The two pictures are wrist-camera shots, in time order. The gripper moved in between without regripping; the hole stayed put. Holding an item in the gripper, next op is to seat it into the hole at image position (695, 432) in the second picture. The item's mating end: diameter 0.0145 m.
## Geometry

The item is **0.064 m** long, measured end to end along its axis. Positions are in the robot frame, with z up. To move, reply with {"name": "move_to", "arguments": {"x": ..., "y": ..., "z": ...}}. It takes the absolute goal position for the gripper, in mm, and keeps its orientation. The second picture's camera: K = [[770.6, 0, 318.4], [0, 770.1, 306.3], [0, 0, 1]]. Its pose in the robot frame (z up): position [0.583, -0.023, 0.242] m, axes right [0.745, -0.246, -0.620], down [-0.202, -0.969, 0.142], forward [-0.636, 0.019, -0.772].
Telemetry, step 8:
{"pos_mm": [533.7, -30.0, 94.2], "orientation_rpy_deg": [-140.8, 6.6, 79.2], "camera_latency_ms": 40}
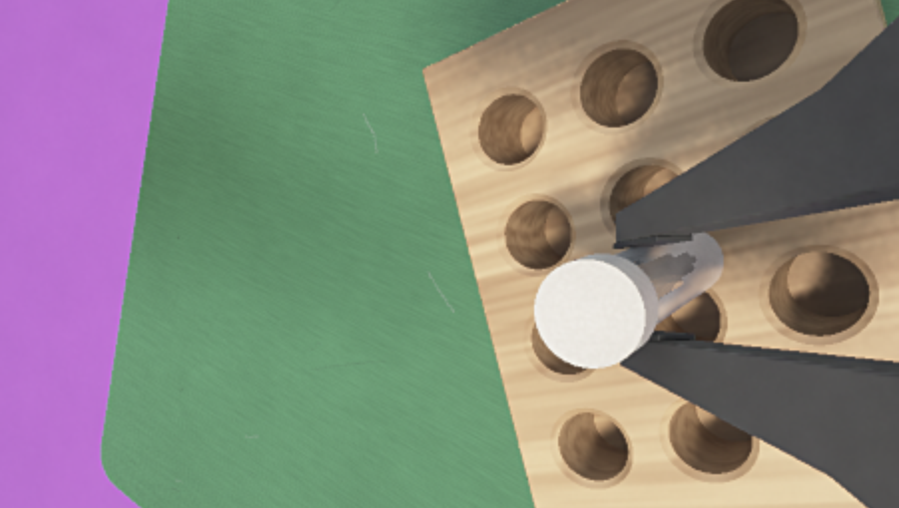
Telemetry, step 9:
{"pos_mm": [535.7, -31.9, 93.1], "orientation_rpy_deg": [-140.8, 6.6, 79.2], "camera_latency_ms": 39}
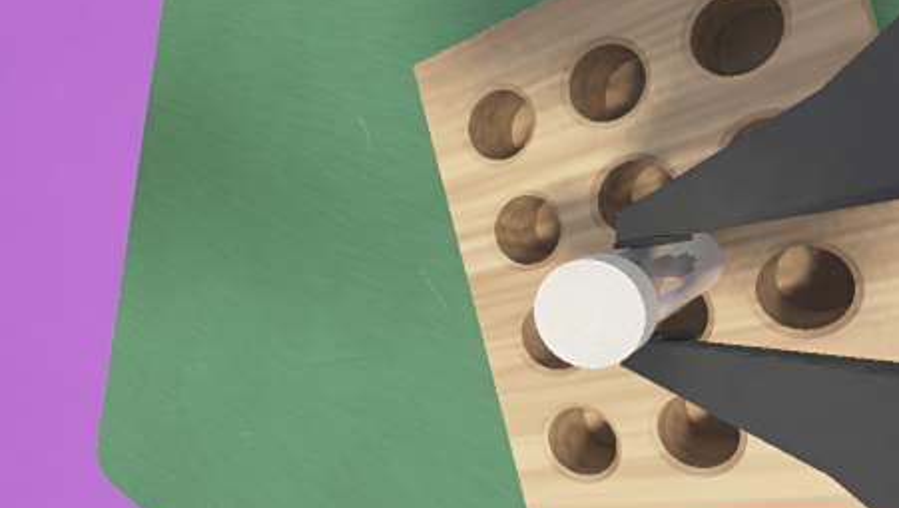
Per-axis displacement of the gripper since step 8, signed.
[2.0, -1.9, -1.1]

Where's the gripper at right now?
[535.7, -31.9, 93.1]

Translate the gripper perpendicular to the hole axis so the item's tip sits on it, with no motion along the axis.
{"name": "move_to", "arguments": {"x": 527.9, "y": -70.2, "z": 93.1}}
